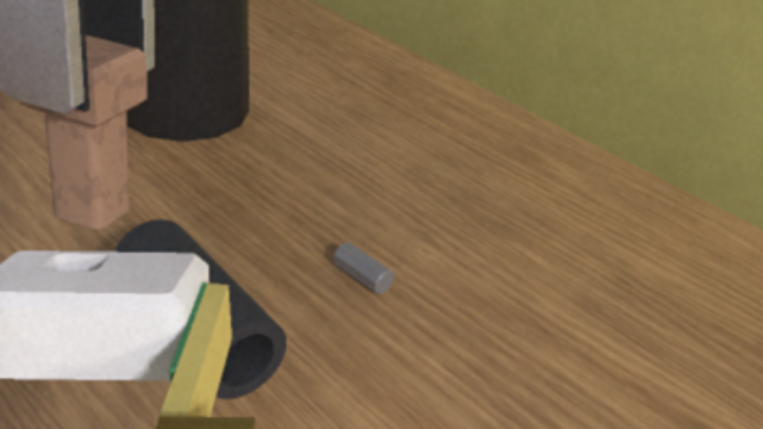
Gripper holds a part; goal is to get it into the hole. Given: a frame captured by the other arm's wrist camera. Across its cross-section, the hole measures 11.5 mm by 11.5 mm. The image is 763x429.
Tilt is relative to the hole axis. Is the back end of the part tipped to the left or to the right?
right
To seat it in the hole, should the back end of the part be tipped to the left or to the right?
left
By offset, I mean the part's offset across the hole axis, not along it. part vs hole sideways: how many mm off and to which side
4.1 mm, right
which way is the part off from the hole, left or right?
right
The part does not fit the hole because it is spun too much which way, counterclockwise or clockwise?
clockwise
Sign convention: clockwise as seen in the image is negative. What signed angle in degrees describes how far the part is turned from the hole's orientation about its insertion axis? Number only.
-20
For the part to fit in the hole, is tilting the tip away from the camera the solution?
No
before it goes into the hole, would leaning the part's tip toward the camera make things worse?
no
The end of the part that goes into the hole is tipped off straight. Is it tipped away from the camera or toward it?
away
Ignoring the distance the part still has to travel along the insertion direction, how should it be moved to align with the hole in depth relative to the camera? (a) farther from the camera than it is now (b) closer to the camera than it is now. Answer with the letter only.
a
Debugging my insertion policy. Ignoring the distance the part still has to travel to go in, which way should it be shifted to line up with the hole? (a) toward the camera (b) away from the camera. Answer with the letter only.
b
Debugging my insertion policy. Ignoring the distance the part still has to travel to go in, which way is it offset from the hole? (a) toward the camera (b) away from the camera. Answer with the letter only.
a
